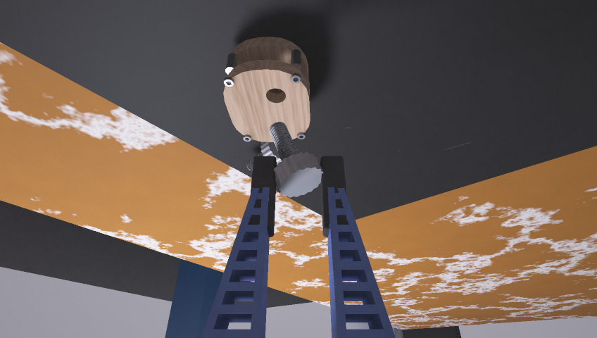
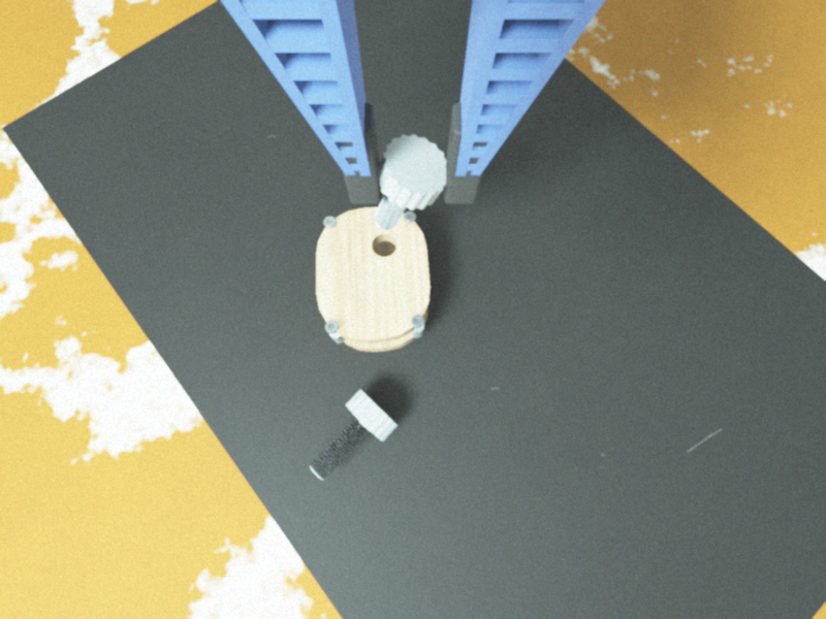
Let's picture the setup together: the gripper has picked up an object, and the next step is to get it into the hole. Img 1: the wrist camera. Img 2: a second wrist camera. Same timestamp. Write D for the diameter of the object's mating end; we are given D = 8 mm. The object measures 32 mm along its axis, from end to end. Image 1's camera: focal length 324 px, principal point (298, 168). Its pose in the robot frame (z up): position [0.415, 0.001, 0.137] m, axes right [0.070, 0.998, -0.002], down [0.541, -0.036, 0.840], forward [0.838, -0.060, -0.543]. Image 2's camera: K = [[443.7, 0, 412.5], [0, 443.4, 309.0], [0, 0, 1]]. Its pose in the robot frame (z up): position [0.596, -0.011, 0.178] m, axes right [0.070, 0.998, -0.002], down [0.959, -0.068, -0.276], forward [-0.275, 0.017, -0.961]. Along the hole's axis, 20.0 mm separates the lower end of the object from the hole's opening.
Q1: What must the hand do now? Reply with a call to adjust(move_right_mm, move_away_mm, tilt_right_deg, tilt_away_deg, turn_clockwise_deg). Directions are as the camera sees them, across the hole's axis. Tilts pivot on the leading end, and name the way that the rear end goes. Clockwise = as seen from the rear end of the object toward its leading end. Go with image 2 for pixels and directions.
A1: adjust(-1.3, 0.2, -20, 0, 0)
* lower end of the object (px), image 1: (277, 127)
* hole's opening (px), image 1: (276, 95)
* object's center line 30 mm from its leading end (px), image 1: (300, 180)
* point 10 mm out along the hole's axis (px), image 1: (275, 111)
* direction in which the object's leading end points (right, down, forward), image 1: [-0.35, -0.76, 0.55]
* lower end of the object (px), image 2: (384, 220)
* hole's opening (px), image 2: (384, 245)
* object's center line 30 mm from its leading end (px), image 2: (415, 167)
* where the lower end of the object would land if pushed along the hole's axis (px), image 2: (387, 245)
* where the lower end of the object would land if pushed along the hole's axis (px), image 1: (278, 95)
